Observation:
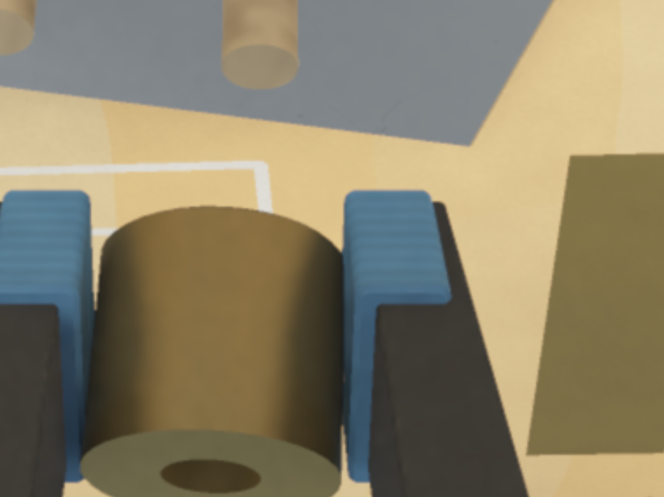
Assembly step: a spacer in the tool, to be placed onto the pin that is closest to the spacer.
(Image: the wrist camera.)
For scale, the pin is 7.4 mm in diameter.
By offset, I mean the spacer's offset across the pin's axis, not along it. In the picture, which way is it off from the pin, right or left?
left

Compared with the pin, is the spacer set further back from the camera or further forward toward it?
Further forward

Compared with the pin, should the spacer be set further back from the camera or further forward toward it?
Further back

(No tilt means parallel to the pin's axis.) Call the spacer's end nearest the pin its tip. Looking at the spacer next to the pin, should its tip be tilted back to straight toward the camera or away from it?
Its tip should be tilted back away from the camera.

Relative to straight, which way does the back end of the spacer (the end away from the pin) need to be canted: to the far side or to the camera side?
Camera side

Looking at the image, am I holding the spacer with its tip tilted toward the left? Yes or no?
No
